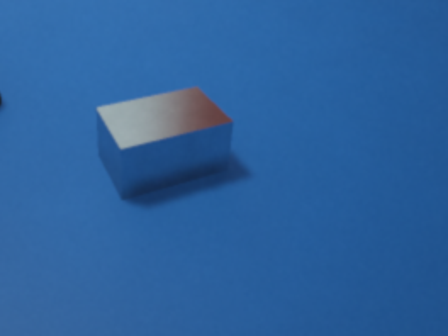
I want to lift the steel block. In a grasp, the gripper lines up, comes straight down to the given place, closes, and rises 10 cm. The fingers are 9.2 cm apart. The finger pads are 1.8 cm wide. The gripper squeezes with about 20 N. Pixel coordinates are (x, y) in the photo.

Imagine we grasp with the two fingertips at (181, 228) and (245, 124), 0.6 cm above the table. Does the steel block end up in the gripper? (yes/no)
no
